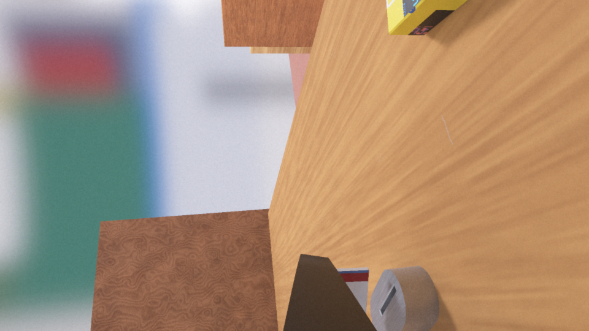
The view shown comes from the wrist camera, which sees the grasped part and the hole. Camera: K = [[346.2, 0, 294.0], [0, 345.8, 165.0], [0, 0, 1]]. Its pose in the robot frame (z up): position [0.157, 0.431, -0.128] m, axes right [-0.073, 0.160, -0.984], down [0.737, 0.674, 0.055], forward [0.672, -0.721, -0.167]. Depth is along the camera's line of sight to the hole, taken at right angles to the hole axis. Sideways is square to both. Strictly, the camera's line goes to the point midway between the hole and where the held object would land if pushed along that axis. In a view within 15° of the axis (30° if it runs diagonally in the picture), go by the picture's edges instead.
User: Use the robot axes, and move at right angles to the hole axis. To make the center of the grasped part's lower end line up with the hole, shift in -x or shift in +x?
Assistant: -x
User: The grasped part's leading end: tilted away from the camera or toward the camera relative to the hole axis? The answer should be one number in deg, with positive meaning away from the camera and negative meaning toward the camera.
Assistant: -6
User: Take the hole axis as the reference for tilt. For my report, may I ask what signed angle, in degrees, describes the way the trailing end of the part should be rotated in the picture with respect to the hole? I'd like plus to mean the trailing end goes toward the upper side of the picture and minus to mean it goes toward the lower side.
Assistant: -4°
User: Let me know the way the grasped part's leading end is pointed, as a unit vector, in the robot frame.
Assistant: [-0.06, 0.11, -0.99]
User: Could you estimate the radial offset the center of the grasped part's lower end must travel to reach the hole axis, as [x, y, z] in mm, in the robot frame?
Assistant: [-1.3, 6.0, 0.0]
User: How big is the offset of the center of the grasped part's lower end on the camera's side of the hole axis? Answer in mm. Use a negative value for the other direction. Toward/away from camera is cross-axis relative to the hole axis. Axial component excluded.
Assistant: -3.7
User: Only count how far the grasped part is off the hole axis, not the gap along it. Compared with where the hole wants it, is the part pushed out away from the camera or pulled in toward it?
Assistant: Pushed out
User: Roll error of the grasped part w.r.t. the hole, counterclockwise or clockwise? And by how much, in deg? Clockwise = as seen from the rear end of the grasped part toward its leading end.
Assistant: Counterclockwise, 27°
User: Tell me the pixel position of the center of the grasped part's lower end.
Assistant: (367, 291)
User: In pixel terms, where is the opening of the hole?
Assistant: (387, 300)
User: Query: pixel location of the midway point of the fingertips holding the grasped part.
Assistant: (308, 288)
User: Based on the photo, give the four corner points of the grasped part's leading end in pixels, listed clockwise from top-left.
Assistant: (367, 267), (369, 270), (366, 314), (365, 311)
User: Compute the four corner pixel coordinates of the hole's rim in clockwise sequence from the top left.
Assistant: (393, 284), (395, 290), (381, 315), (379, 310)
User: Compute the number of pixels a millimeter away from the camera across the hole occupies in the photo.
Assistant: 0.9
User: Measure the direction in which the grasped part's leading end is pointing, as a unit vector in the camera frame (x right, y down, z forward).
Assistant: [1.00, -0.02, 0.05]
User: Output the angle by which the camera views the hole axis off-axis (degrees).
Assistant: 68°
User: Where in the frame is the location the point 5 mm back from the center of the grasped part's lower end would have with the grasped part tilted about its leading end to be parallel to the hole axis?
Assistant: (356, 292)
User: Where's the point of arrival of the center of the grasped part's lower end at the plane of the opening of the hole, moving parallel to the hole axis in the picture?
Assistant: (381, 289)
